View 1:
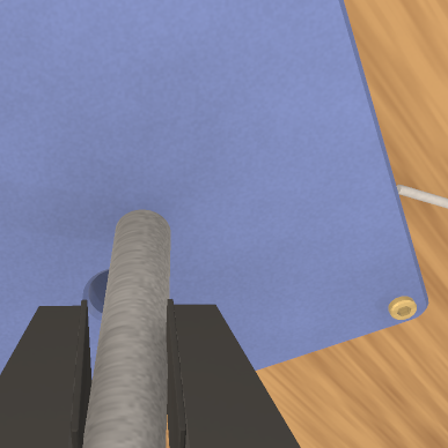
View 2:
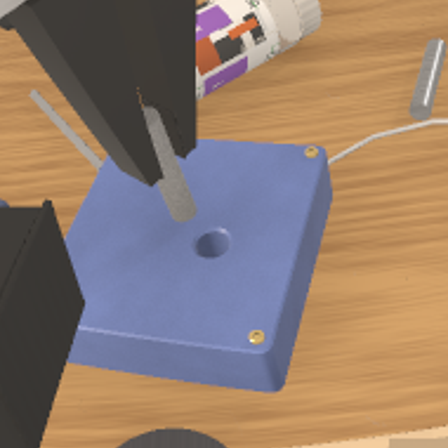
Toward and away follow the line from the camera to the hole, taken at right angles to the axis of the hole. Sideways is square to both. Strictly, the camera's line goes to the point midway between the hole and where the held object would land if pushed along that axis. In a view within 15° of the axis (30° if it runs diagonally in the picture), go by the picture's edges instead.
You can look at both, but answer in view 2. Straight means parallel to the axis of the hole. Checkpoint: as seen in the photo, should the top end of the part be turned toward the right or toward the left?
right

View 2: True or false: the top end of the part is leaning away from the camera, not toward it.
False

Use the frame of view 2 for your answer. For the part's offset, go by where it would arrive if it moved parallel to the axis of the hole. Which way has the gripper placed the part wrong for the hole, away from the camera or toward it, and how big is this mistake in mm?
Away from the camera, 16.8 mm.

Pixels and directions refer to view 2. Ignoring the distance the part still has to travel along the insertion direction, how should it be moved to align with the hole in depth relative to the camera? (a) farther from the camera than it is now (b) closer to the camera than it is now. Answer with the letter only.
b

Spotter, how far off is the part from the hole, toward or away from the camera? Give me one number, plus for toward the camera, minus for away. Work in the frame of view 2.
-16.8 mm

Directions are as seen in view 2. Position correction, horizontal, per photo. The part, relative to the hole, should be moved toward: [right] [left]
Right
